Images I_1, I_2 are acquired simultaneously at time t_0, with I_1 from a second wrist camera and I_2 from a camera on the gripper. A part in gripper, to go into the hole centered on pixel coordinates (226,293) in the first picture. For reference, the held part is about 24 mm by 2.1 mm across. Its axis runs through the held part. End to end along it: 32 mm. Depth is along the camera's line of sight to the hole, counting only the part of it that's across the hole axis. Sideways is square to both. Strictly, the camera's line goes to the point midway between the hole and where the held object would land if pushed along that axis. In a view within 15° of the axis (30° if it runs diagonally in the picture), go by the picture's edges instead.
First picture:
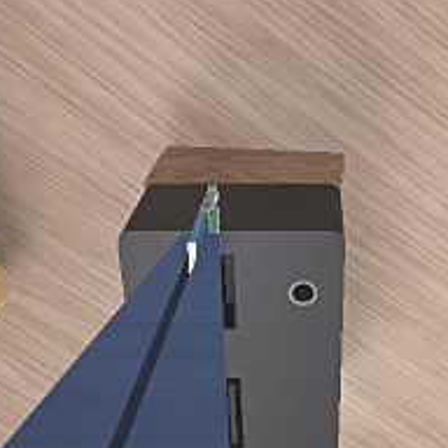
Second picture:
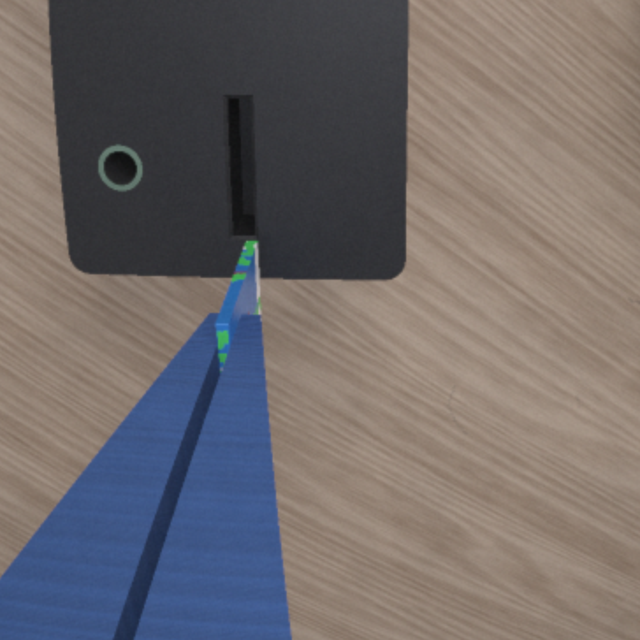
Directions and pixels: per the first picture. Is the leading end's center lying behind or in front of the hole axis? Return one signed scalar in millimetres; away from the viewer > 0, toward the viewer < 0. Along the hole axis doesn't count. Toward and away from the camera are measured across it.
-23.7
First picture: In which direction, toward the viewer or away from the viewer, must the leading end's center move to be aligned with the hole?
Away
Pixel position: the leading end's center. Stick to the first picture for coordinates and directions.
(215, 223)
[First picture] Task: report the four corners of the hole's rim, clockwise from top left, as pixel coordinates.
(217, 256), (231, 256), (235, 328), (221, 328)
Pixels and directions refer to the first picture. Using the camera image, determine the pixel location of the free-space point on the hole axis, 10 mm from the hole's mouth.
(221, 315)
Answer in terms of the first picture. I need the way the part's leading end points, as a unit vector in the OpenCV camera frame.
[-0.05, -0.33, 0.94]
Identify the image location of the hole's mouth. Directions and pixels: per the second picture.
(240, 169)
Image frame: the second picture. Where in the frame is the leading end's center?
(255, 298)
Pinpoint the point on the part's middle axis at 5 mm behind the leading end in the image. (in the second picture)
(251, 311)
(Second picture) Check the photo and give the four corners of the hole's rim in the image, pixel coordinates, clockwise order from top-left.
(226, 98), (249, 99), (254, 236), (232, 236)
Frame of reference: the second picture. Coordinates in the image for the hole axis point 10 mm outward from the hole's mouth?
(230, 185)
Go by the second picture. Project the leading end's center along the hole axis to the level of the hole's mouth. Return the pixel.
(256, 295)
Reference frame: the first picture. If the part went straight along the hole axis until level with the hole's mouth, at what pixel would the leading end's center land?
(216, 220)
